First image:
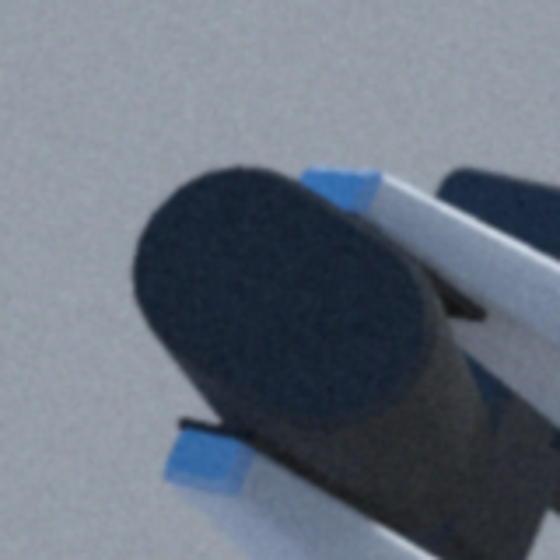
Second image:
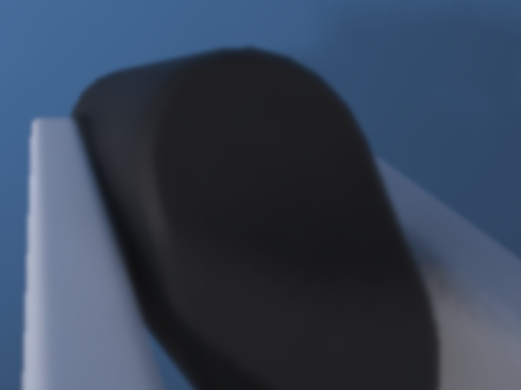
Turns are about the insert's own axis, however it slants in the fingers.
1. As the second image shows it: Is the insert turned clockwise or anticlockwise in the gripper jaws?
anticlockwise

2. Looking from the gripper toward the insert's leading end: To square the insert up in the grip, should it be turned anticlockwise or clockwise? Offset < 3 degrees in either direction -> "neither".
clockwise

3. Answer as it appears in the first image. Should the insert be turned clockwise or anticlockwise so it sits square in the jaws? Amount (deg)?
12 degrees anticlockwise
